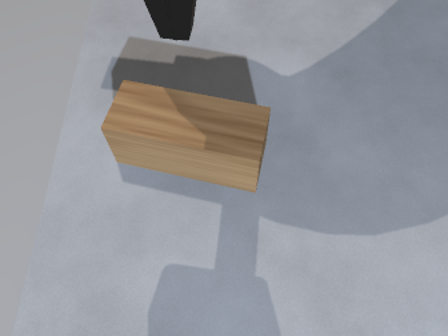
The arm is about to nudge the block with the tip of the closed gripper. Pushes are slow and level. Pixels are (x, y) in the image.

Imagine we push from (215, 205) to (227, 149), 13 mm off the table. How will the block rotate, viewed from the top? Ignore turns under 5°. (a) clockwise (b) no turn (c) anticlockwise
c

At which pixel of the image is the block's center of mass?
(189, 136)

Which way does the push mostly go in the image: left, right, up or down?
up
